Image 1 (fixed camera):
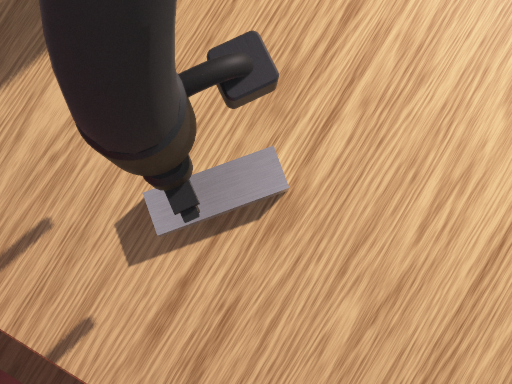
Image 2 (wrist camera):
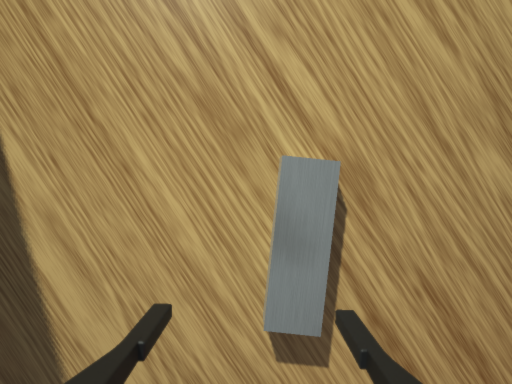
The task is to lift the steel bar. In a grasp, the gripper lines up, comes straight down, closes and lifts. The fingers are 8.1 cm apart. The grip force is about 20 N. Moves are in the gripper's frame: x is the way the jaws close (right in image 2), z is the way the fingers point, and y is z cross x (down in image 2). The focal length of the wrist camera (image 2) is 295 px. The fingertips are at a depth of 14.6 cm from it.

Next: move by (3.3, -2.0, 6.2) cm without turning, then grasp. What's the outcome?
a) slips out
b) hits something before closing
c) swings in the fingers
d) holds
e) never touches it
d

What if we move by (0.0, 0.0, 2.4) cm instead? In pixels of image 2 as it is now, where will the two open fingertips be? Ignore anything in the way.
(183, 293) and (323, 297)

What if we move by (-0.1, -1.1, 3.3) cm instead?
(186, 269) and (319, 274)

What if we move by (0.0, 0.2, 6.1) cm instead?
(197, 276) and (312, 280)

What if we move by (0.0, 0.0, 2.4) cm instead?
(184, 292) and (324, 297)

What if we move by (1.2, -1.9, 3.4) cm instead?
(207, 257) and (340, 261)

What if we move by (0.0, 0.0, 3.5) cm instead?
(188, 286) and (320, 290)
